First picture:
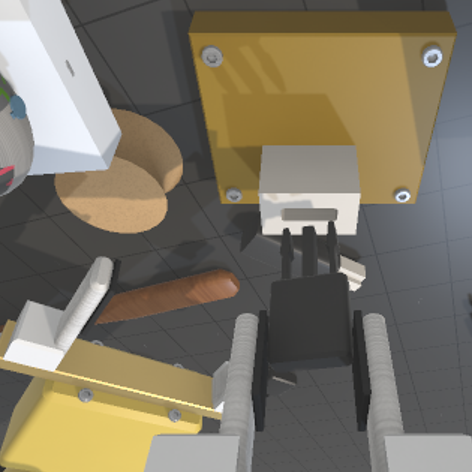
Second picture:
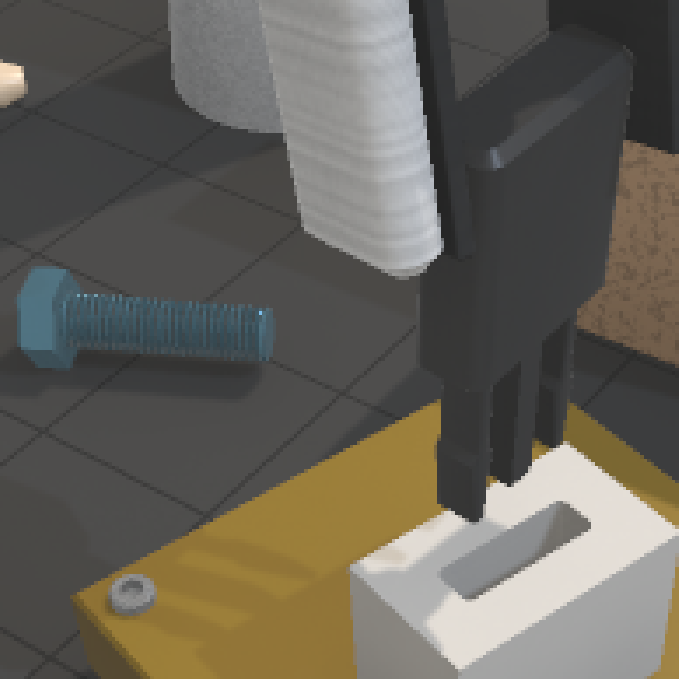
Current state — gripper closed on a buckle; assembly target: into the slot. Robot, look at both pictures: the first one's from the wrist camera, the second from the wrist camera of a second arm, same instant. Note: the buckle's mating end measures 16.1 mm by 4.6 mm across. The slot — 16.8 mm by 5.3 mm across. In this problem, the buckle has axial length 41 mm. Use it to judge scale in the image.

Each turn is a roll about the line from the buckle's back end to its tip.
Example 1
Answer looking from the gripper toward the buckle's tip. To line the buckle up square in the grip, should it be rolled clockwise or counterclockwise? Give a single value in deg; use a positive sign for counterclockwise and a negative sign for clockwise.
-13.5
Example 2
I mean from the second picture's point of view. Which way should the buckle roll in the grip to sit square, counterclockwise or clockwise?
Clockwise
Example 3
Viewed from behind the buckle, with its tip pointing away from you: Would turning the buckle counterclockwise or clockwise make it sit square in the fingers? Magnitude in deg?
Clockwise, 13.5 degrees
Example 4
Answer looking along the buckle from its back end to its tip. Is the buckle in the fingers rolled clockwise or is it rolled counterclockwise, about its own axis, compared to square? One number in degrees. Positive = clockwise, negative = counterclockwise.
-13.5
